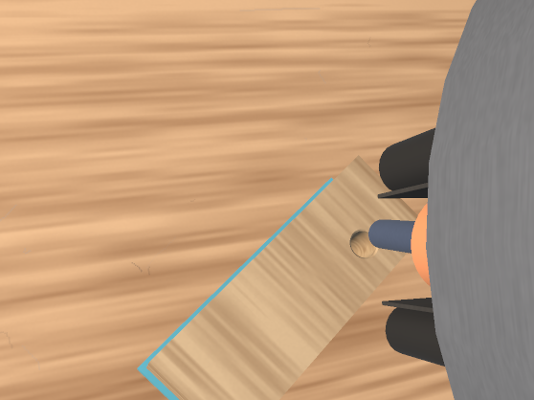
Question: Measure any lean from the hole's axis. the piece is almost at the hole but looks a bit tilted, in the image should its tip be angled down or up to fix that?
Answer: its tip should be angled down.

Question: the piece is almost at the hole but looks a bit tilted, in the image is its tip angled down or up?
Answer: its tip is angled up.

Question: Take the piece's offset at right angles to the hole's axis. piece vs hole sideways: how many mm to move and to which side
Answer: 5.4 mm, right

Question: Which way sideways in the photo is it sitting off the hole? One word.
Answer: left

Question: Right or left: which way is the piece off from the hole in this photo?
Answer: It's off to the left.

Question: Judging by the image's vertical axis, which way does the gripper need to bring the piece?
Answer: Up
